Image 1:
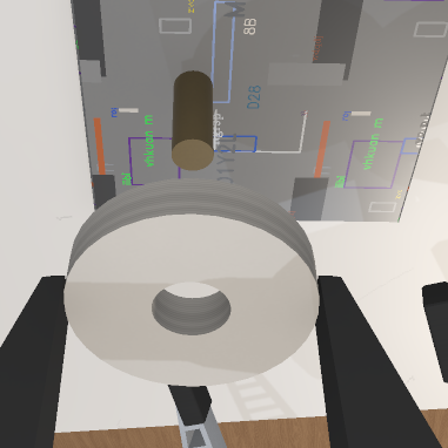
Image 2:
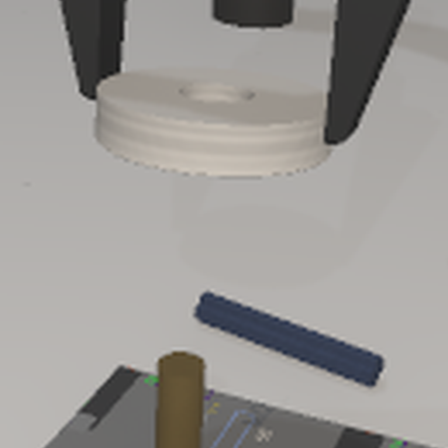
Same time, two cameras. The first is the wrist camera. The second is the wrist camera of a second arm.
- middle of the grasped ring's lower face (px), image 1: (192, 272)
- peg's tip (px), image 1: (192, 155)
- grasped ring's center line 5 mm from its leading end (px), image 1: (191, 290)
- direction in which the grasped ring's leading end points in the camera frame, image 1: [0.02, -0.70, 0.71]
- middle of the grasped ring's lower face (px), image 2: (213, 140)
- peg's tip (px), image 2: (181, 364)
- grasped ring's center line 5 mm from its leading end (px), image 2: (215, 116)
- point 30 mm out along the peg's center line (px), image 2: (187, 238)
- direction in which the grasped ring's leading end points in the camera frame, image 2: [-0.06, 0.93, 0.37]
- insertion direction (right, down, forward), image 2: [-0.04, 0.89, 0.45]
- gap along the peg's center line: 46.8 mm
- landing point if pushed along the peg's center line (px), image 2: (203, 338)
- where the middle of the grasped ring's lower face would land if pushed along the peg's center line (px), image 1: (193, 117)
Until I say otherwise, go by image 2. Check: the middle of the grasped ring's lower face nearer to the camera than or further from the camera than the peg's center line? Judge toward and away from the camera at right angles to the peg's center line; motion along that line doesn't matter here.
further
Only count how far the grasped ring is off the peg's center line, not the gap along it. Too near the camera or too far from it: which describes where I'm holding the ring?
Too far from it.
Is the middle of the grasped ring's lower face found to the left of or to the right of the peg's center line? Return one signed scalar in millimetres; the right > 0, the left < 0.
4.4
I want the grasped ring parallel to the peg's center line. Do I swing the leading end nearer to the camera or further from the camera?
further
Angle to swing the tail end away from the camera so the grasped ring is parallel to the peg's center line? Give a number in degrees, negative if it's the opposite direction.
-5
